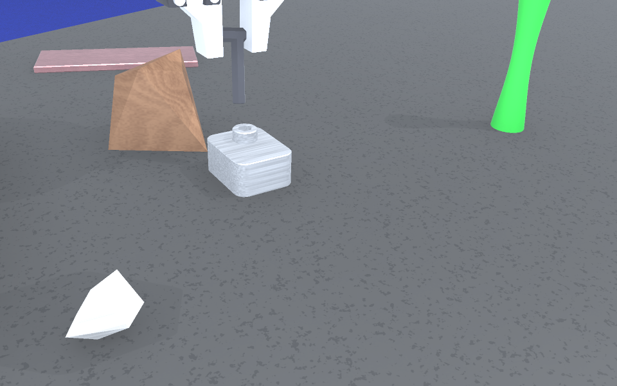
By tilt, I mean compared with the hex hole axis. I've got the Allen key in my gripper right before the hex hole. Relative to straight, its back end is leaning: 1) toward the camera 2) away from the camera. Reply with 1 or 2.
2
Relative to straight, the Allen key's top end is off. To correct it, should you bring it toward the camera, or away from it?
toward
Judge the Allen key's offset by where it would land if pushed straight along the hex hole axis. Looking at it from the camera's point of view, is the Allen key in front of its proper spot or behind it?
behind
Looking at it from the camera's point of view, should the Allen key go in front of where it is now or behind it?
front
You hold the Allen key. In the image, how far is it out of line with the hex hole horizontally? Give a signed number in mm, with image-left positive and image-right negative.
+2.6 mm
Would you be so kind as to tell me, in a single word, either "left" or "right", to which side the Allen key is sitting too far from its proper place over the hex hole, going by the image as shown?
left
